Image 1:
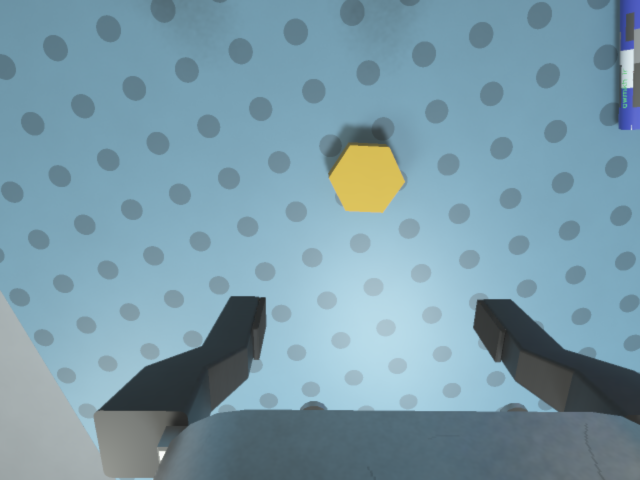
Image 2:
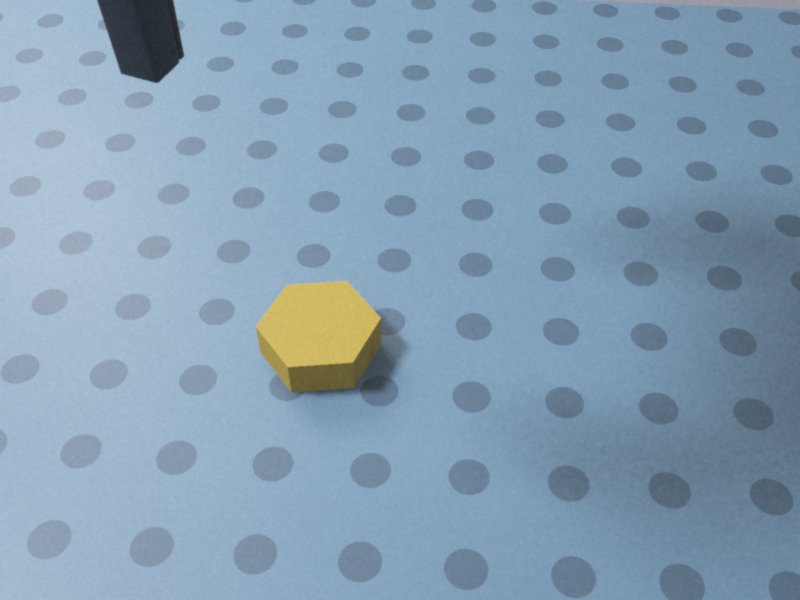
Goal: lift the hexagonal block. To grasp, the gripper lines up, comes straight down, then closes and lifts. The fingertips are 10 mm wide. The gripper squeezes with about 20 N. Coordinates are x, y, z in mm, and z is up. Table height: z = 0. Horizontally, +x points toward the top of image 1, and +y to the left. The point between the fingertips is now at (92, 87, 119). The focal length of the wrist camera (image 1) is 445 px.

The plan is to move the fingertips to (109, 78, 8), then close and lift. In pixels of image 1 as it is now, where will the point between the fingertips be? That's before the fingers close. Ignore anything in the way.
(364, 180)

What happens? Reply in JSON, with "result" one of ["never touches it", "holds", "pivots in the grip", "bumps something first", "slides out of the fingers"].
{"result": "holds"}

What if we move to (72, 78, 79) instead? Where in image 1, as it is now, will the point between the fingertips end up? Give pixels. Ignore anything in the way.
(379, 307)

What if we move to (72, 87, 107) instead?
(364, 345)

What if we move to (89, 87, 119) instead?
(369, 319)

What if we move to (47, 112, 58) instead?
(298, 335)

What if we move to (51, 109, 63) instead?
(304, 333)

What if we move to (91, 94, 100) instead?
(343, 286)

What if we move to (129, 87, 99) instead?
(367, 177)
